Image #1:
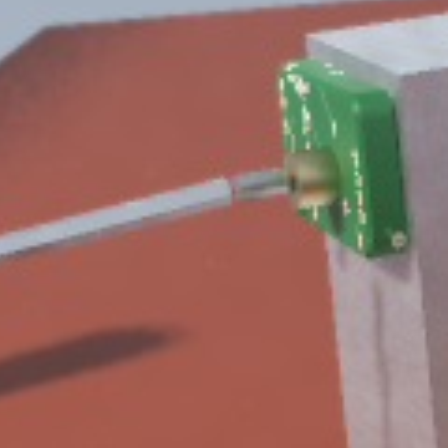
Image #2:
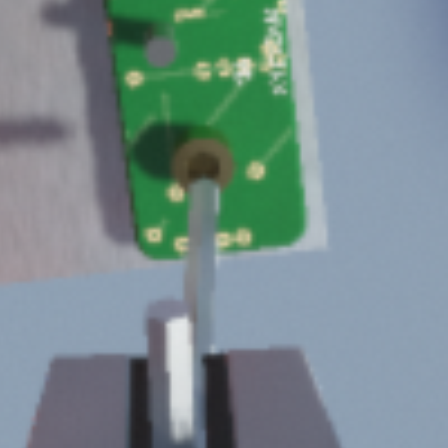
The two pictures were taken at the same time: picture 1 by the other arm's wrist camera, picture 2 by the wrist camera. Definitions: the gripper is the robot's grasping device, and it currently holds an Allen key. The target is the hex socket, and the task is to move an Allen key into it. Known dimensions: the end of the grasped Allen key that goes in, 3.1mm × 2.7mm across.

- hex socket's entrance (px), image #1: [292, 180]
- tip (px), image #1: [228, 190]
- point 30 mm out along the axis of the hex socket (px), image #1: [31, 222]
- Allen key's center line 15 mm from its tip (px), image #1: [103, 222]
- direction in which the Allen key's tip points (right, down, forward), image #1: [0.91, -0.25, 0.34]
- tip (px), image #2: [205, 190]
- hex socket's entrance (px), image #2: [203, 167]
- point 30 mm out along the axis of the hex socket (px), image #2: [210, 267]
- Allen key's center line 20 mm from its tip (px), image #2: [199, 287]
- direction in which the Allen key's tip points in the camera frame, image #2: [0.06, -0.38, 0.92]
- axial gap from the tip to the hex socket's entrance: 7.5 mm
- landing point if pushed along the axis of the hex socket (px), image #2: [203, 168]
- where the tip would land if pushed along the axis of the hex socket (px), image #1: [292, 180]

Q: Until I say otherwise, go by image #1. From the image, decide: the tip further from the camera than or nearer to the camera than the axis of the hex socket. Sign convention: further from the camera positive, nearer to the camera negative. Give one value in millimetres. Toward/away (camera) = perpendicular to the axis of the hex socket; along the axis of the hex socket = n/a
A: -0.1

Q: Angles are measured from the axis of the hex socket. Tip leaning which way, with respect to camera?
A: Away from the camera.

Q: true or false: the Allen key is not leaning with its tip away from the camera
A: false

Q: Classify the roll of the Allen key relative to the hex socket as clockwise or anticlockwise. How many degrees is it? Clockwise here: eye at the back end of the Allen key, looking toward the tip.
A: Unclear from this view: somewhere between 31.0° clockwise and 5.0° anticlockwise. A closer look or another angle would help.

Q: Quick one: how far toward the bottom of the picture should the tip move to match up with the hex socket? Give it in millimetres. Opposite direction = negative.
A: 0.0

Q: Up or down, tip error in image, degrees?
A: Up 5.1°

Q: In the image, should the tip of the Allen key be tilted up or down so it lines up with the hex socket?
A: down
